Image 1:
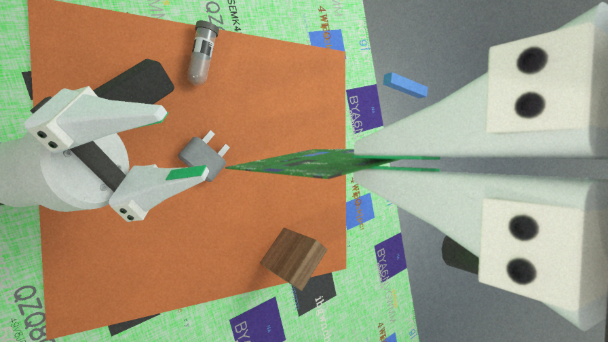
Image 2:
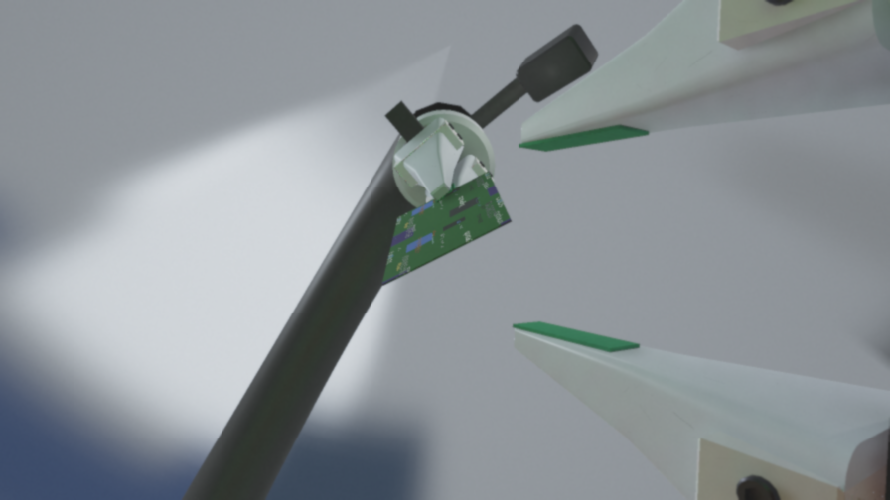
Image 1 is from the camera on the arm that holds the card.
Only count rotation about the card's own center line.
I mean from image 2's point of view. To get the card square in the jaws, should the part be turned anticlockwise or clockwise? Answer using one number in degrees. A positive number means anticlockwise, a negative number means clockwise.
+12.0
